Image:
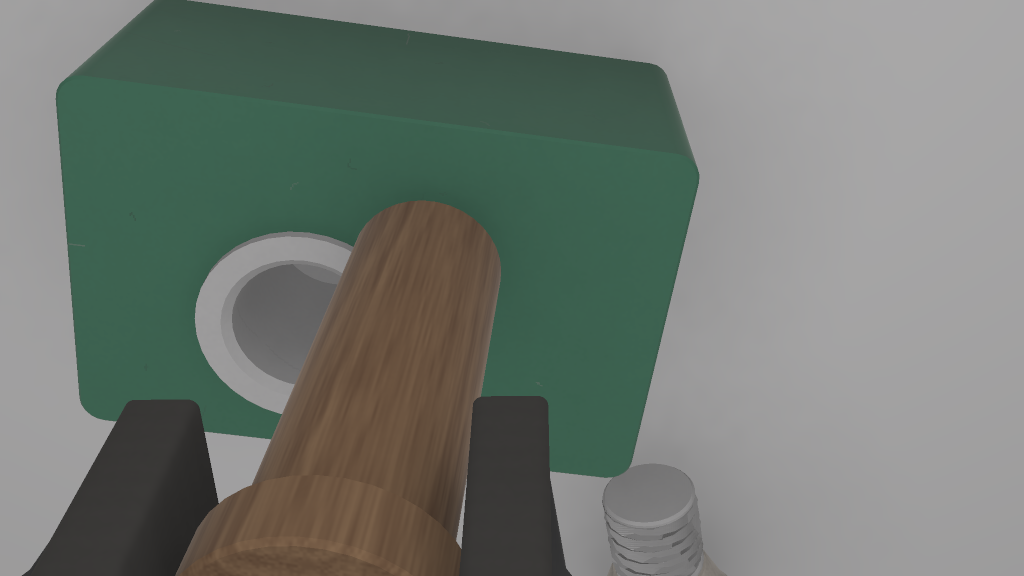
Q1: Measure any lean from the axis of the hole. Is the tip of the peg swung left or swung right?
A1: It's swung right.
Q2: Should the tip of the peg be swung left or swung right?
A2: It should be swung left.
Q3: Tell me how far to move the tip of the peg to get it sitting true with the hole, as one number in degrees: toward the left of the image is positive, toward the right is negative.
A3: 3°
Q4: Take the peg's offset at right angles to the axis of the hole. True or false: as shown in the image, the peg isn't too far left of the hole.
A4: True
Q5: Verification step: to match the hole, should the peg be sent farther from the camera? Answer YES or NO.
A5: YES
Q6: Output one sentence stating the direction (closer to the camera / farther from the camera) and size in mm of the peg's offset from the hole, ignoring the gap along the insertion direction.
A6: The peg is 15.8 mm closer to the camera.
